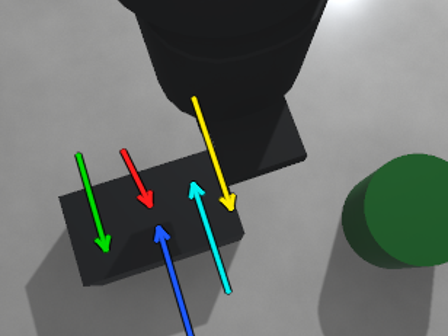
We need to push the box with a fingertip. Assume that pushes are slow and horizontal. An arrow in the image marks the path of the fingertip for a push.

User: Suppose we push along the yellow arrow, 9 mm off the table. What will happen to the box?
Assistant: It slides, and turns clockwise by about 40° (seen from above).

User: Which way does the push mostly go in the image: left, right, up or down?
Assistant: down

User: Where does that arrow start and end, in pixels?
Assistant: From [193, 98] to [231, 208]
